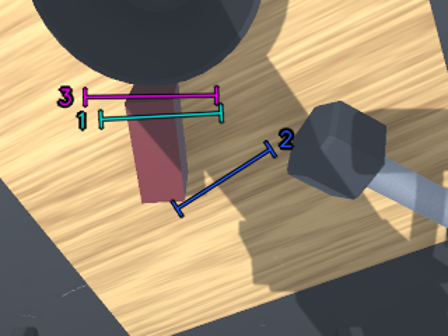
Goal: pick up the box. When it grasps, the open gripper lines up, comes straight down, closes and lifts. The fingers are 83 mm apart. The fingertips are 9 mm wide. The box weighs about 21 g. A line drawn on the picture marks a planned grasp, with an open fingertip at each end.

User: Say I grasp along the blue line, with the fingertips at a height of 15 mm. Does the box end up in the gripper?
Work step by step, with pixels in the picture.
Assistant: Open fingertips: (177, 208) and (270, 149)
Way in: clear.
Between the pads: nothing. They close 9 mm to the side of it.
Answer: No
